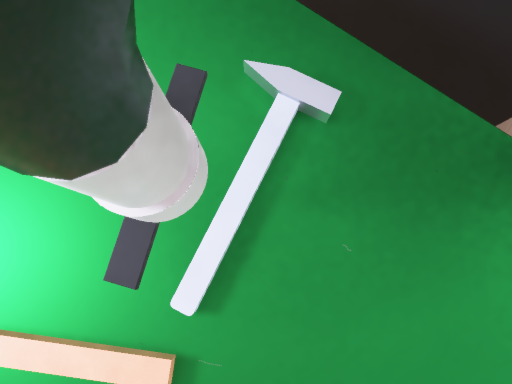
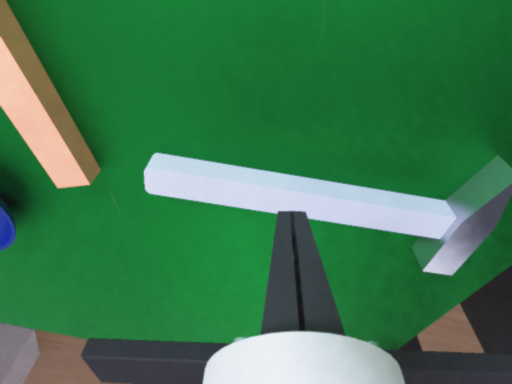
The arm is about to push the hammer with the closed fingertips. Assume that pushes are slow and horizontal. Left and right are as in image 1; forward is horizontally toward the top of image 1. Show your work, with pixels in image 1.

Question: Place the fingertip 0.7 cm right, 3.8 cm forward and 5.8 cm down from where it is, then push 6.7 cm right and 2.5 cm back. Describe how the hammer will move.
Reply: Center of mass: (289, 104)
Path: (202, 160) to (275, 186)
Looking along the push, its line passes 7.8 cm right of the center of mass.
Pushing on the right turns it counterclockwise.
Answer: It slides, and turns counterclockwise by about 25° (seen from above).
